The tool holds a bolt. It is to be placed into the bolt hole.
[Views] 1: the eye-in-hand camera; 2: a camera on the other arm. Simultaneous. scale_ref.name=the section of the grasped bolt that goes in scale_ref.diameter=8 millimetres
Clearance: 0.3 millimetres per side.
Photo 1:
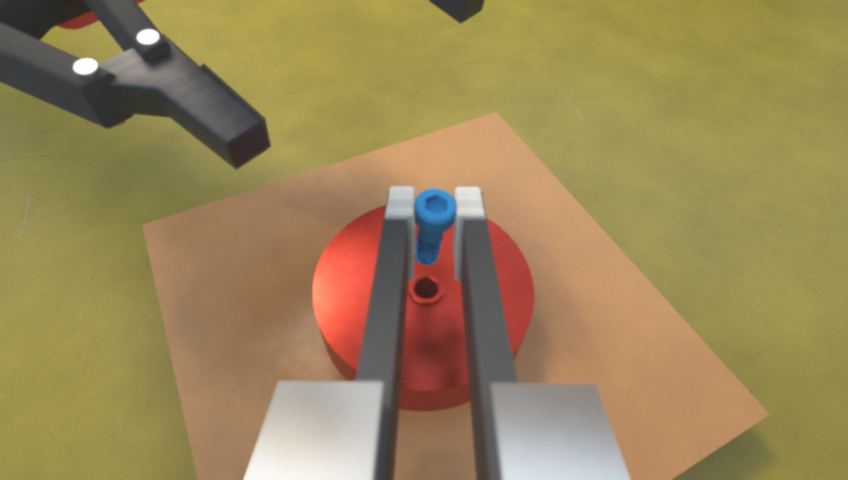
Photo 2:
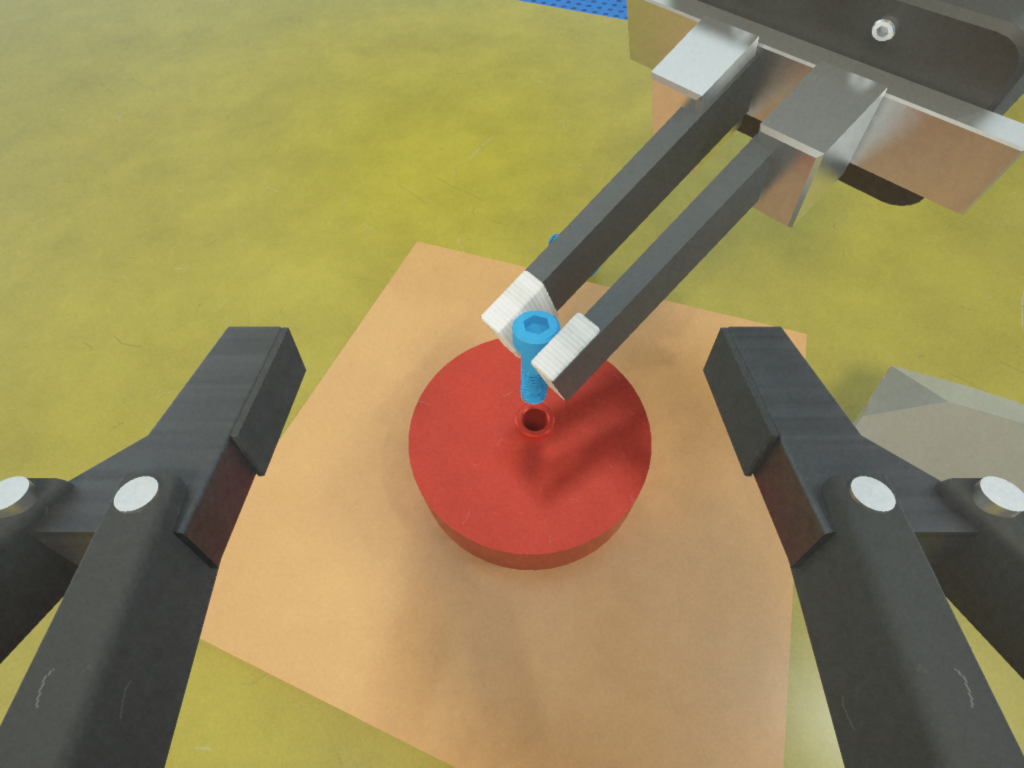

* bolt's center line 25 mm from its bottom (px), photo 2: (535, 336)
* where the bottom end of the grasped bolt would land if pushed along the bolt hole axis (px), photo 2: (533, 422)
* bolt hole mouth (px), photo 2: (534, 418)
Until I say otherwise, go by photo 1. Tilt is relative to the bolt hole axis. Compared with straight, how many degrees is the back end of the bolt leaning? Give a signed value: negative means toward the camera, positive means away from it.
-5°
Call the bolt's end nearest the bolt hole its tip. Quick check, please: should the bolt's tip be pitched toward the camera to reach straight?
Yes
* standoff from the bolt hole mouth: 17.8 mm
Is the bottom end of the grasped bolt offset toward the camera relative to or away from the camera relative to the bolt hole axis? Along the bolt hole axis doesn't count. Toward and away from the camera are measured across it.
away
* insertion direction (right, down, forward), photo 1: [-0.03, 0.61, 0.79]
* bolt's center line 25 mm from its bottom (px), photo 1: (434, 212)
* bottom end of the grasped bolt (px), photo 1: (426, 255)
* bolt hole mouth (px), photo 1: (426, 287)
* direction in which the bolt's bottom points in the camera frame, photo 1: [-0.10, 0.54, 0.84]
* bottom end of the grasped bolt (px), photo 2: (533, 394)
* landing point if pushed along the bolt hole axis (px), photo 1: (424, 283)
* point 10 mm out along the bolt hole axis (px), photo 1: (427, 272)
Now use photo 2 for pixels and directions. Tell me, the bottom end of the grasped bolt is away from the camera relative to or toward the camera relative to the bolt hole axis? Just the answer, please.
toward
